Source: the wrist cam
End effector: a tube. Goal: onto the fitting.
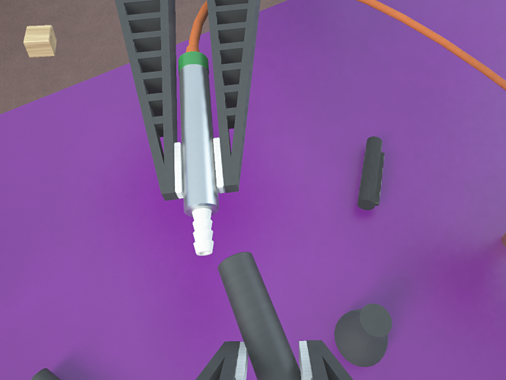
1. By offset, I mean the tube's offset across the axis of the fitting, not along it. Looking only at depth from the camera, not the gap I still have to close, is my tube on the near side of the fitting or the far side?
It's on the far side.
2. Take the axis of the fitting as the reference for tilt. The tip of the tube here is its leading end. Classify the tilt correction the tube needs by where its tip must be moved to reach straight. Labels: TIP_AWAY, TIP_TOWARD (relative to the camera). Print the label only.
TIP_TOWARD
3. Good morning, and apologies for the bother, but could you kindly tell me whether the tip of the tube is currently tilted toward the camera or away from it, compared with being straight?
Away
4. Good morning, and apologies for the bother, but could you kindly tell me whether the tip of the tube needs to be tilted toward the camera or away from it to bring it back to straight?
Toward
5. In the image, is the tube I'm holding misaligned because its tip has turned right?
No
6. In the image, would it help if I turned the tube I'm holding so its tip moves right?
Yes
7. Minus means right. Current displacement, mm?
-8.7 mm
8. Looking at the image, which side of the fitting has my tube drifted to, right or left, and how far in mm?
Right, 8.7 mm
